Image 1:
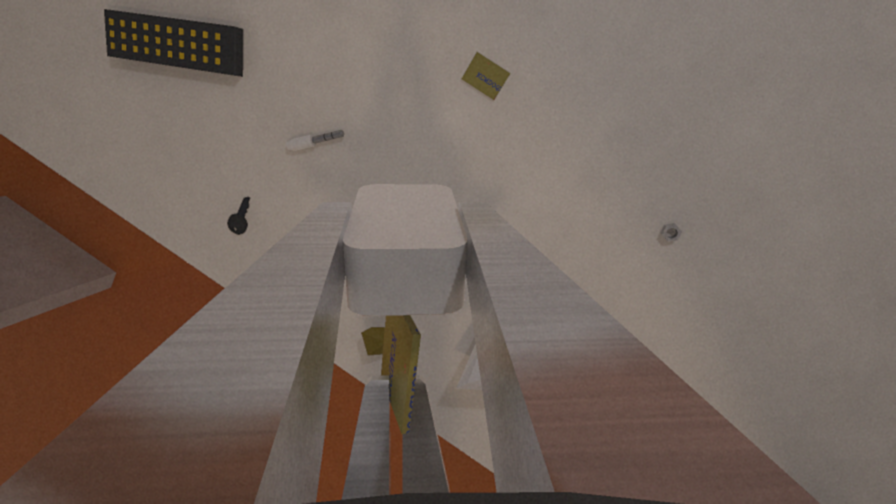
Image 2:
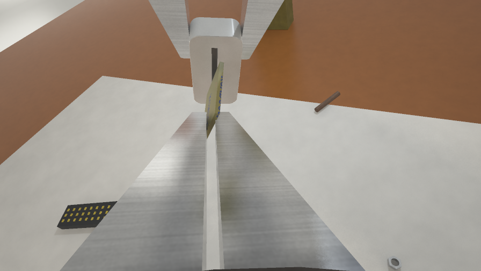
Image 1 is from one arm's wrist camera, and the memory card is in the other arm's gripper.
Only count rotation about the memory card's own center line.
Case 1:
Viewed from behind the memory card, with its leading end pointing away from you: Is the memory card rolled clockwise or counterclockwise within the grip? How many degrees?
Clockwise, 16°
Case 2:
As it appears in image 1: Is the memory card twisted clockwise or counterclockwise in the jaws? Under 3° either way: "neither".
Counterclockwise
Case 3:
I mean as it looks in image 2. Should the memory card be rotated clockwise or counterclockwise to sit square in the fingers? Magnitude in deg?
Counterclockwise, 16°
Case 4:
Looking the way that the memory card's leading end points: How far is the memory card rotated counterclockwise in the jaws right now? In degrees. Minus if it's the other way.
-16
